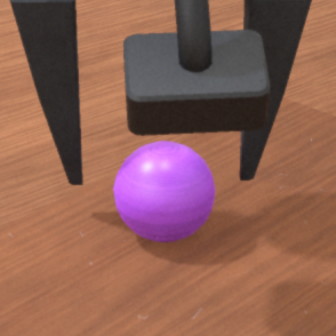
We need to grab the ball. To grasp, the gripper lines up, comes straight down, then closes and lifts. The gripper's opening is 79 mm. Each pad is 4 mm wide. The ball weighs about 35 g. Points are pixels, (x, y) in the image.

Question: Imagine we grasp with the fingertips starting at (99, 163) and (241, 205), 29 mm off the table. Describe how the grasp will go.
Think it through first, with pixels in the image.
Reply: Way in: clear.
The fingers overlap it by 20 mm from their tips.
Width at the pads: 46 mm
Once gripped, the pads press on it about 10° from head-on.
Weight: about 35 g
Center of mass: (164, 191), 1 mm horizontally from the middle of where it's gripped
The pads can hold that.
Answer: It's held firmly, and lifts cleanly.
